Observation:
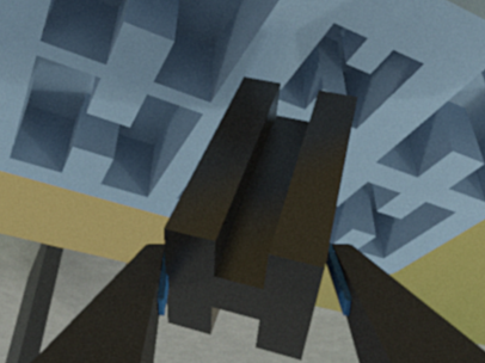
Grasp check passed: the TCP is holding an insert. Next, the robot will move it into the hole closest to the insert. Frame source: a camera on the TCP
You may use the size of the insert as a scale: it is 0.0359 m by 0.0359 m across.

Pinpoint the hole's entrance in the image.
(346, 81)
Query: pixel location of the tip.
(292, 133)
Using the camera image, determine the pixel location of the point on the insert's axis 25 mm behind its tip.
(276, 179)
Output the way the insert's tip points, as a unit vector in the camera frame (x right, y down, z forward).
[0.29, -0.62, 0.73]
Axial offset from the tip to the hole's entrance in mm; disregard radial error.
23.8 mm
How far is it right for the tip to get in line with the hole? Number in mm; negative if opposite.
20.2
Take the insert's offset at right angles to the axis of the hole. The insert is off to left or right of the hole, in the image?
Left
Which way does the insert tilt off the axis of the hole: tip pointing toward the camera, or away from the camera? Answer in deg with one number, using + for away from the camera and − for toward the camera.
16
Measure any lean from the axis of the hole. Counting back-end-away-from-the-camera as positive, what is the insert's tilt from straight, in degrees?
-16 degrees
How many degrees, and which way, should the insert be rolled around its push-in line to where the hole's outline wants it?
26° clockwise.
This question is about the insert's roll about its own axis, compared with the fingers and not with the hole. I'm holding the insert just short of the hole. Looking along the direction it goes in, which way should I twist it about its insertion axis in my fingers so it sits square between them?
Counterclockwise
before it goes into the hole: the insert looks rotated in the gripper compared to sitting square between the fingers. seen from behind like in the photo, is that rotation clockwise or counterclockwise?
clockwise
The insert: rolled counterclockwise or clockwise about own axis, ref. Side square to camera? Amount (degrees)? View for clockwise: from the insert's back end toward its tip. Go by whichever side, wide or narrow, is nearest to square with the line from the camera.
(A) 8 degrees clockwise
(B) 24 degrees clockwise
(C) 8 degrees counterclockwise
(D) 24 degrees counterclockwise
C
